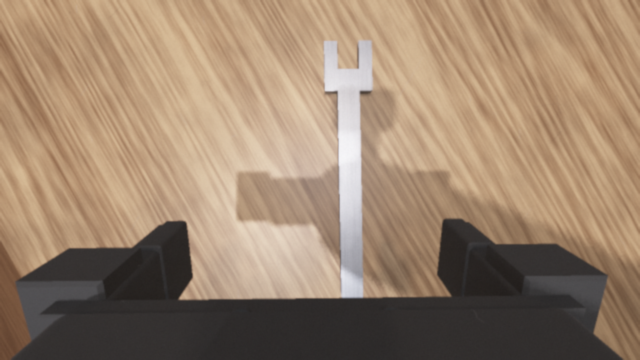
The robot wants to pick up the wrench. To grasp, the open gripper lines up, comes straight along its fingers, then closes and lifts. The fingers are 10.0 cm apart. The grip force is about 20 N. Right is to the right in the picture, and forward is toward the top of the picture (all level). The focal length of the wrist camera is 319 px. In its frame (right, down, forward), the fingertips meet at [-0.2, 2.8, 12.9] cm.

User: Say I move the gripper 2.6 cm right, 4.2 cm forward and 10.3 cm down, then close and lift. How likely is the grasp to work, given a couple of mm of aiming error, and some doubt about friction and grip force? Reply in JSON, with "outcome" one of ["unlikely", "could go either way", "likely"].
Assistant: {"outcome": "could go either way"}

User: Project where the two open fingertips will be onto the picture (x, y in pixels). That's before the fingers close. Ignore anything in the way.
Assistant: [282, 160] and [419, 160]

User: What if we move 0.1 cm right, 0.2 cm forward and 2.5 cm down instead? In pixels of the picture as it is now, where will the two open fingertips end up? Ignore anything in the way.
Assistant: [212, 234] and [420, 233]

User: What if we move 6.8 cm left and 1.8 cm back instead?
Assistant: [18, 296] and [271, 293]
